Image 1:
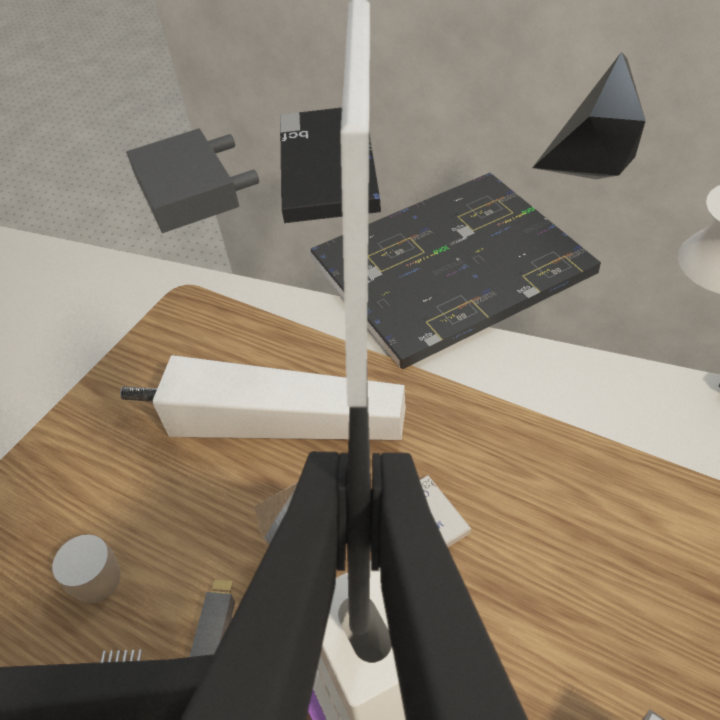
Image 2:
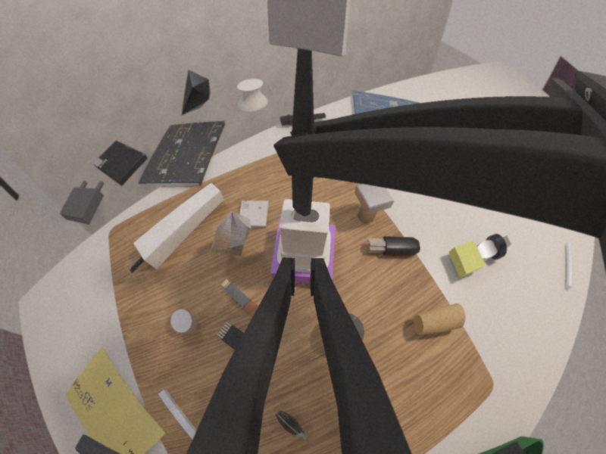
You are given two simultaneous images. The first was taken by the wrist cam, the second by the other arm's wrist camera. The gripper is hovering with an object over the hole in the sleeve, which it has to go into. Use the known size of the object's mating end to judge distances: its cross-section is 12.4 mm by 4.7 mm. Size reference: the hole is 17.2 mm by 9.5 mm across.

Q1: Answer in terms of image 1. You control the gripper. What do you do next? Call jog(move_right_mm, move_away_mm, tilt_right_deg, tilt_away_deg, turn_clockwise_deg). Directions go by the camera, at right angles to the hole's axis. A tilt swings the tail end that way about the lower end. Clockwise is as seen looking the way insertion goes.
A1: jog(0.7, -2.1, -5, -2, -27)
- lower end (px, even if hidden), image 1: [359, 616]
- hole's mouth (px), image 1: [364, 627]
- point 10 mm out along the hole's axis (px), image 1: [361, 611]
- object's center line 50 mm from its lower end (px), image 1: [358, 501]
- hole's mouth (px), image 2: [305, 215]
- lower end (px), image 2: [301, 213]
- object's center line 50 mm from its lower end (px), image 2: [302, 146]
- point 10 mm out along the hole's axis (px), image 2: [305, 205]
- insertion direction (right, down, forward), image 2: [-0.01, 0.49, 0.87]
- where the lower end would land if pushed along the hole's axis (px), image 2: [301, 214]
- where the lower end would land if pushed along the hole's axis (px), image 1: [360, 619]
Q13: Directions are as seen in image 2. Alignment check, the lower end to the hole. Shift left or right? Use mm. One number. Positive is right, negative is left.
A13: 2.3
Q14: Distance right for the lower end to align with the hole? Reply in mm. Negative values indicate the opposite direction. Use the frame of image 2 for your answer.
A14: 2.3
